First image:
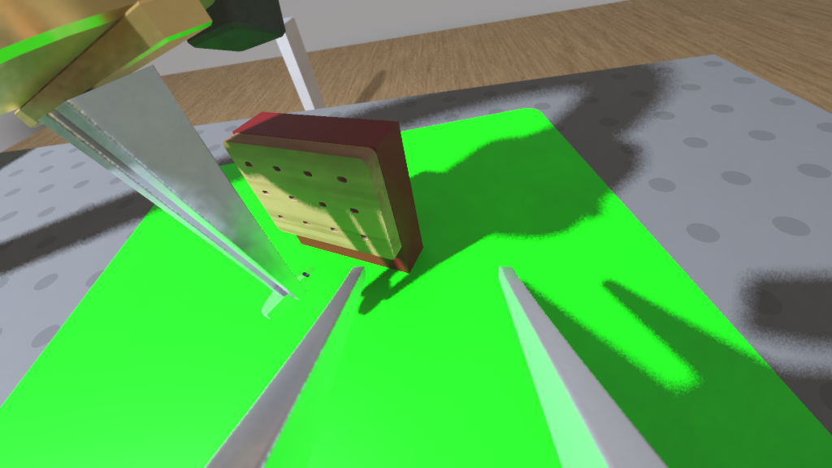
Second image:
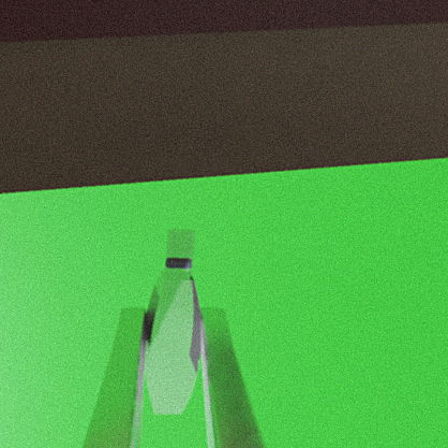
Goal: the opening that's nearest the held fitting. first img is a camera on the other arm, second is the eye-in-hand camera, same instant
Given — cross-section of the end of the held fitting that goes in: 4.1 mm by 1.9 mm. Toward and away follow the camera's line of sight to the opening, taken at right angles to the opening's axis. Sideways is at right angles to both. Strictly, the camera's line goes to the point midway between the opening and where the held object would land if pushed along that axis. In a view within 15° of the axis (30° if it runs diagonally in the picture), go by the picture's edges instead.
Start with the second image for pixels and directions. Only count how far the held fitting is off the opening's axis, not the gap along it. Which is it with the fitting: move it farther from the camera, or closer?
Move it closer to the camera, 2.4 mm.

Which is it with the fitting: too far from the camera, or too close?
Too far from the camera, 2.4 mm.

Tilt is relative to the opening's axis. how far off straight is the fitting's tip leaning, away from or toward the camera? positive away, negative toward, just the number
+4°

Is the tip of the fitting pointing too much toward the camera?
No

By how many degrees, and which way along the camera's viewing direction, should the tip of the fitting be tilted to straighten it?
4° toward the camera

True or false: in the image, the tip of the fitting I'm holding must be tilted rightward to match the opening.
False

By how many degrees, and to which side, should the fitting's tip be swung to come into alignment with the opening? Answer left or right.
5 degrees, left

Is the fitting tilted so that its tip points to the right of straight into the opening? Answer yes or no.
yes

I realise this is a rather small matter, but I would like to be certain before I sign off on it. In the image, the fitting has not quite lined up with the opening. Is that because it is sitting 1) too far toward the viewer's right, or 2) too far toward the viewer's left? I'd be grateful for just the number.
1
